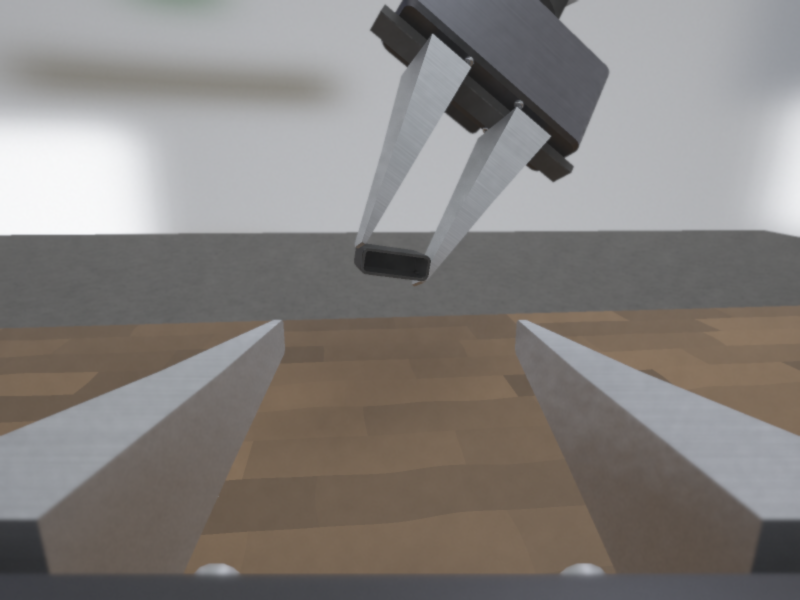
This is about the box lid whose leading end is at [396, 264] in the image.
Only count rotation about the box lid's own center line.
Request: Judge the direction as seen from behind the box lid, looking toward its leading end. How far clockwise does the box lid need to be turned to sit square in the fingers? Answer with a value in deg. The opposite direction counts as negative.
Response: -26
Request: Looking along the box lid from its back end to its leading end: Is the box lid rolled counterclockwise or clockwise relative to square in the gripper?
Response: Clockwise
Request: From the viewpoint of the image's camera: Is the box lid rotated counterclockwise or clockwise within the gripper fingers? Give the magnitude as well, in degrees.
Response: 26 degrees counterclockwise
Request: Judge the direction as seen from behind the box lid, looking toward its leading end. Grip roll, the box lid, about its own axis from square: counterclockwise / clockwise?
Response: Clockwise
